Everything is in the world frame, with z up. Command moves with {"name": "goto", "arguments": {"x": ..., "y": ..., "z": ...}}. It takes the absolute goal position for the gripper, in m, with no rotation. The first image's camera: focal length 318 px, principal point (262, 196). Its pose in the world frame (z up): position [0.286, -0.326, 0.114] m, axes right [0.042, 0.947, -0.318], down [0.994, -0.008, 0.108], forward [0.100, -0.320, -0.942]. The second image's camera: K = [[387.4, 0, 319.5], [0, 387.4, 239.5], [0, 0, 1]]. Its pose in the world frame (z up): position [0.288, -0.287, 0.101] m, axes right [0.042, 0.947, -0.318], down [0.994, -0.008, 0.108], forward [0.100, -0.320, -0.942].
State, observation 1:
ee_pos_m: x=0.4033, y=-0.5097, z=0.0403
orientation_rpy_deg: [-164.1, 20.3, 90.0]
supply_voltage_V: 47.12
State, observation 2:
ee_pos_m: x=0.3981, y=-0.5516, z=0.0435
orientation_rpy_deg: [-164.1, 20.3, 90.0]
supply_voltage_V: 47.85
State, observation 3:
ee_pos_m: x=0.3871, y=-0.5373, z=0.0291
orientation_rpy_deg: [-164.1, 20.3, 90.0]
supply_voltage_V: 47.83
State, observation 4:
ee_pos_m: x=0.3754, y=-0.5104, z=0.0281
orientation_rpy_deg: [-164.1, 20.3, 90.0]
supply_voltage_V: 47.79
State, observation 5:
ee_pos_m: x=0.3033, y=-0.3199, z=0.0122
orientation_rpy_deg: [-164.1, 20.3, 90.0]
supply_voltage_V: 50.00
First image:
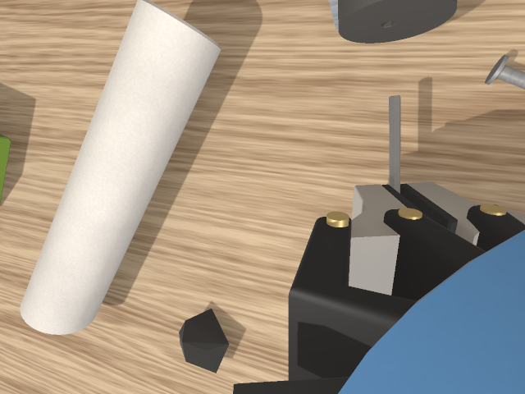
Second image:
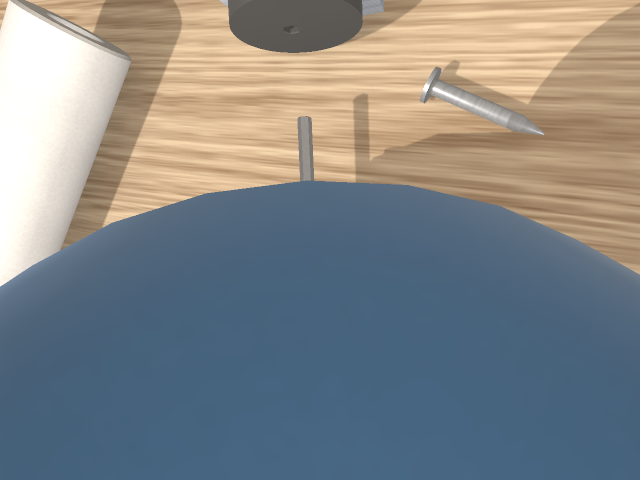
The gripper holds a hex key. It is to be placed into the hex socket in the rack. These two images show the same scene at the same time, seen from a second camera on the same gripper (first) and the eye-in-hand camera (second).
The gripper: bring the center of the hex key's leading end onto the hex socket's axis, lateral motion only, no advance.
{"name": "goto", "arguments": {"x": 0.3033, "y": -0.3217, "z": 0.0131}}
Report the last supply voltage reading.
50.00 V
